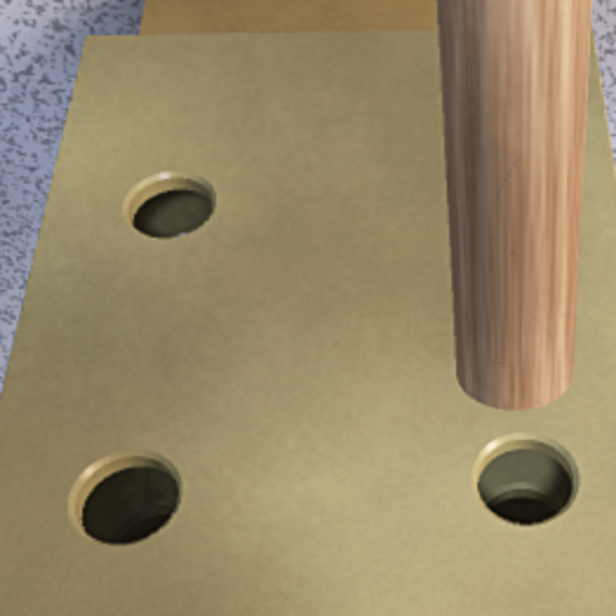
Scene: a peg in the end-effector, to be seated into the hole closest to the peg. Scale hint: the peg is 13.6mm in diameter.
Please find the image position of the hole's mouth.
[525, 478]

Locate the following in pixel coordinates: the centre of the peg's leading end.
[514, 370]

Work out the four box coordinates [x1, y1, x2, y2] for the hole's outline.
[476, 436, 574, 521]

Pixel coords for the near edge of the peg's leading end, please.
[512, 410]

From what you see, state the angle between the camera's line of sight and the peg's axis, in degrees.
48

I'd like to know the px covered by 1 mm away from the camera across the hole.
6.0

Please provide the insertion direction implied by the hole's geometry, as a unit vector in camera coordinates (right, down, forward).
[-0.04, 0.54, 0.84]

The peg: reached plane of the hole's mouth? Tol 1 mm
no

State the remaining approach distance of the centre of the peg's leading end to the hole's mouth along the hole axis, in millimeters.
32.6 mm

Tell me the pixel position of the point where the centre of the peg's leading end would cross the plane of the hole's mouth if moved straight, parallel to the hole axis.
[509, 504]

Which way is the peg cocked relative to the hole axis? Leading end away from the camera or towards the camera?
towards

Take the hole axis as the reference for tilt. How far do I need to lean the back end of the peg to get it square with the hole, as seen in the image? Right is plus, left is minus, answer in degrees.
2°

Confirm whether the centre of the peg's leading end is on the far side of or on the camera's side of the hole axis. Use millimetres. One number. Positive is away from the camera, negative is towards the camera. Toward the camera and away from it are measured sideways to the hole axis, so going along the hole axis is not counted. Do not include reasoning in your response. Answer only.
-4.4

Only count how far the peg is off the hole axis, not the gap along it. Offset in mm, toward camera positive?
4.4 mm
